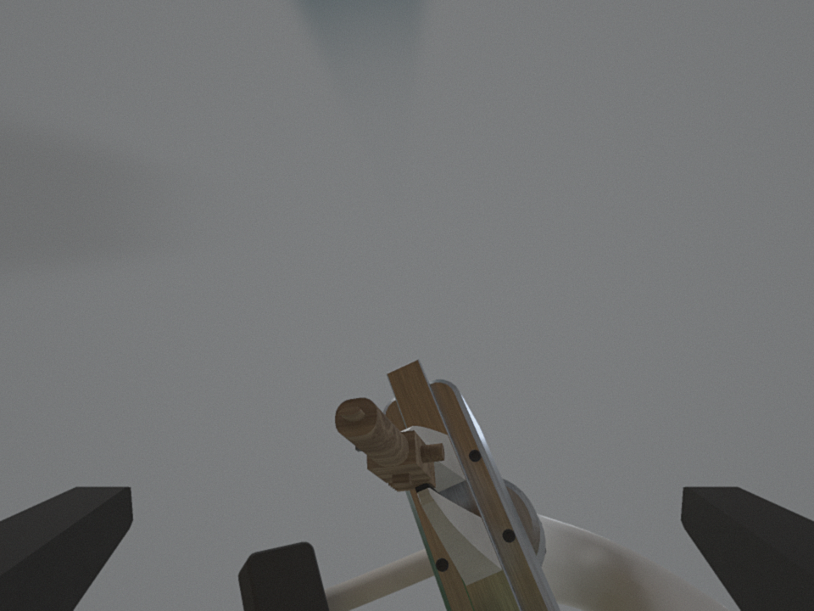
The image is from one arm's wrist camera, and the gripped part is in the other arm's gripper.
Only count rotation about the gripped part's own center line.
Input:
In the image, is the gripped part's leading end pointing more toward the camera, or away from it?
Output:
Toward

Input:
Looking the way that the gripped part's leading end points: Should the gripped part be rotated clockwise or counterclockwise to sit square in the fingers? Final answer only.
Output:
Clockwise

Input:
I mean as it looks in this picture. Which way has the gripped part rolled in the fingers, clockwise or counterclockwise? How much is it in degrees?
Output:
17° clockwise

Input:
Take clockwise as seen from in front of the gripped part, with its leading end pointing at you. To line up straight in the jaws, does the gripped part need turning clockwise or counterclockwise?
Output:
Counterclockwise

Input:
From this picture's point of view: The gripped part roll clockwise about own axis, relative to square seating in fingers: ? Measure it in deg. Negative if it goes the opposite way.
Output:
17
